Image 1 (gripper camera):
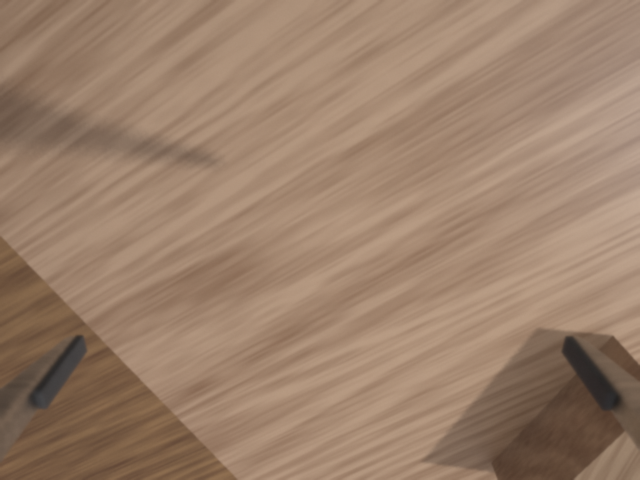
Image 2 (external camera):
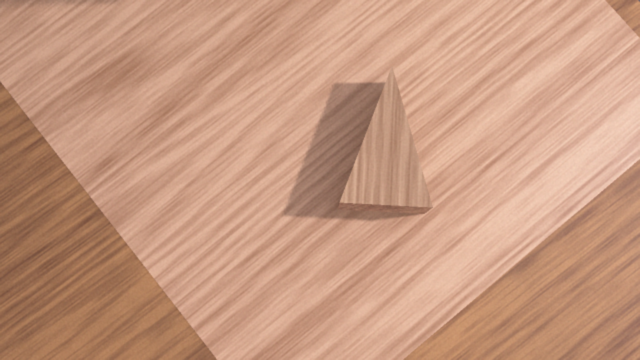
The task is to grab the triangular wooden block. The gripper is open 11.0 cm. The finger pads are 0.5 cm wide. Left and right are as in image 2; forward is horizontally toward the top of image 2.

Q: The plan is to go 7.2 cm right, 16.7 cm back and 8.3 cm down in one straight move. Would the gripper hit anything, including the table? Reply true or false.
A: true
